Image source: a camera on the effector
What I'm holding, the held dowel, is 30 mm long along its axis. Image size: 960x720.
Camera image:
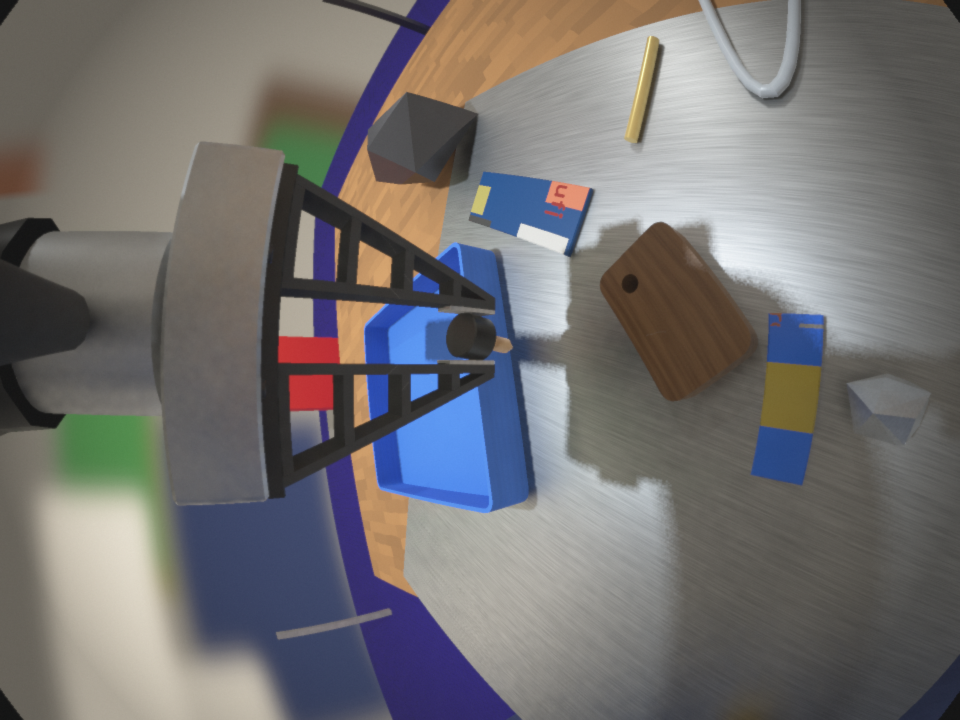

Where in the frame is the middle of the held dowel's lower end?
(511, 347)

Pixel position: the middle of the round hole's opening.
(629, 283)

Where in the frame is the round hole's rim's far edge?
(621, 283)

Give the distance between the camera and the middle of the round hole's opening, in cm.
13.7 cm

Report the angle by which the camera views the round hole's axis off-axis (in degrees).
32°

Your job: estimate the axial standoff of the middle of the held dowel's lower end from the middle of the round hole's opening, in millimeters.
10.4 mm

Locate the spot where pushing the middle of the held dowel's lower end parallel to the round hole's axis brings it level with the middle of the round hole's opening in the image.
(527, 348)

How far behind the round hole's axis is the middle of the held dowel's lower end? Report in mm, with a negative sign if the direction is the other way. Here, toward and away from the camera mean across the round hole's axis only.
+49.1

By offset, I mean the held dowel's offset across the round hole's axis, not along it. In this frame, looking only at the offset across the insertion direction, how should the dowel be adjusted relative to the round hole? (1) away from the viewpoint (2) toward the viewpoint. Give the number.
2

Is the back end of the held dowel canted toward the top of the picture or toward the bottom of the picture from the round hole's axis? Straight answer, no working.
Up

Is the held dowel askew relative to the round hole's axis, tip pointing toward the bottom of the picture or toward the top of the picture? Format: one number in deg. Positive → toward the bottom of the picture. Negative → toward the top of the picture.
+9

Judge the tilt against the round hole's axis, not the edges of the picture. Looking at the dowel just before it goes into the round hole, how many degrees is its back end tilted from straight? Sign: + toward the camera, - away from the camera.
+5°

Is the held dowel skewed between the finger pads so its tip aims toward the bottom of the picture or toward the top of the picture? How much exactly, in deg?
Down, 8°

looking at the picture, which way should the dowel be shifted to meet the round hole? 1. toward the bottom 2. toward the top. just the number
2

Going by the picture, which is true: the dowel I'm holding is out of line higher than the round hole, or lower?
lower
